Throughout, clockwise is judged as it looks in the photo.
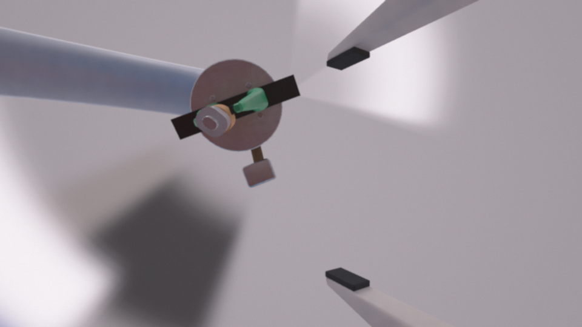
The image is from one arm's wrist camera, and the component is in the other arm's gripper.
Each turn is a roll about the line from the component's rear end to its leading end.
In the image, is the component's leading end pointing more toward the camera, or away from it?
toward
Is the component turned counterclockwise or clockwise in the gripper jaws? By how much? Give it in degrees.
31 deg counterclockwise
